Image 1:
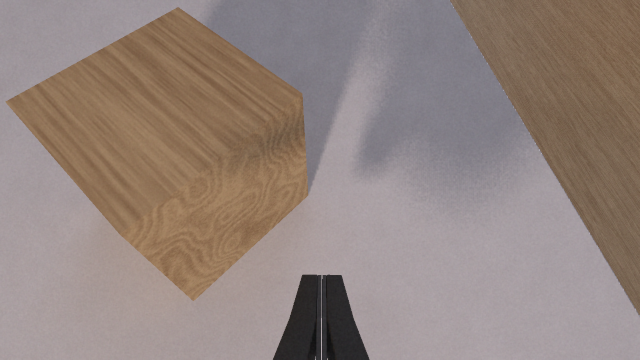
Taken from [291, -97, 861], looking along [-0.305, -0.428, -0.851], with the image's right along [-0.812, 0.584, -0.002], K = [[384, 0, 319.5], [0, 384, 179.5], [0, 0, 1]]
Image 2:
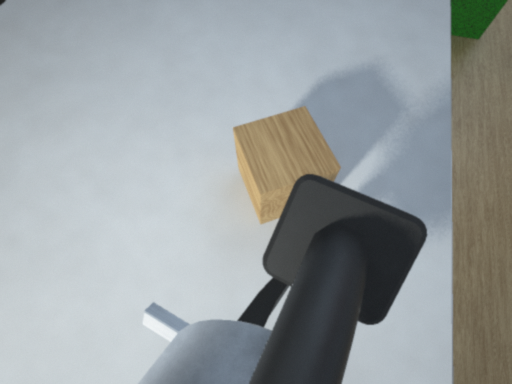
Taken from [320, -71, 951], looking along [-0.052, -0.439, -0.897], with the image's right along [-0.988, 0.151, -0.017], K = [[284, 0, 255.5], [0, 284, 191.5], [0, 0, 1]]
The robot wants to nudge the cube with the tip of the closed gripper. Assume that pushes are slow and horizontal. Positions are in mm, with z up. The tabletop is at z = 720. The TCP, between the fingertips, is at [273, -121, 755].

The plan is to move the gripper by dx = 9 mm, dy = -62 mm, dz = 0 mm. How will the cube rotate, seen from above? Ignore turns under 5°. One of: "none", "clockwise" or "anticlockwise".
none

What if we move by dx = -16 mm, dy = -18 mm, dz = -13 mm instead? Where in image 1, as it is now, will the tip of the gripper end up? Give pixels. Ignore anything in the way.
[328, 231]
